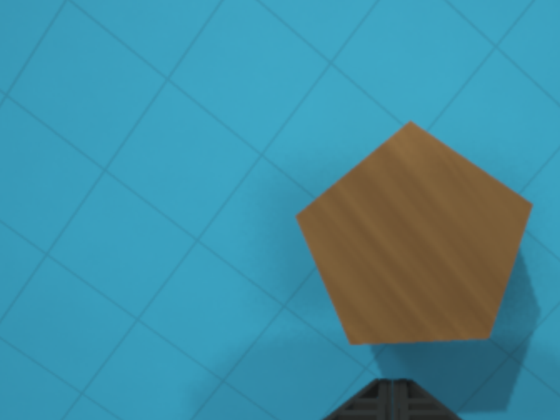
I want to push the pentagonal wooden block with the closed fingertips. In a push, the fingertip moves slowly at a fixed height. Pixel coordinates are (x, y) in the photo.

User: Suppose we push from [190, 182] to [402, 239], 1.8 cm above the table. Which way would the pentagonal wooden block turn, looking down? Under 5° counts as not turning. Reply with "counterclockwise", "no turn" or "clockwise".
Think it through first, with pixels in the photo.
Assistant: In the photo, it goes mostly right.
The center of mass is at [413, 238].
The push's line passes through the center of mass.
Pushing right, through the center of mass, slides it with almost no turn.
Answer: no turn
